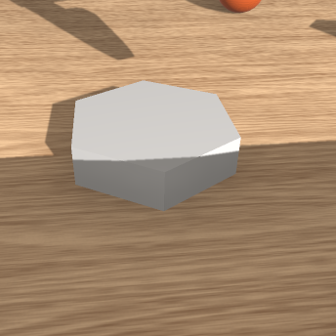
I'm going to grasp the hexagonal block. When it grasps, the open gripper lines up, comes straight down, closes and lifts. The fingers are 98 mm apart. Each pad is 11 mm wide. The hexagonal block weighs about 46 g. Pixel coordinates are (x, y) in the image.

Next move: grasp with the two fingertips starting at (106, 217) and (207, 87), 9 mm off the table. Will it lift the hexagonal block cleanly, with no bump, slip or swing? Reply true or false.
true
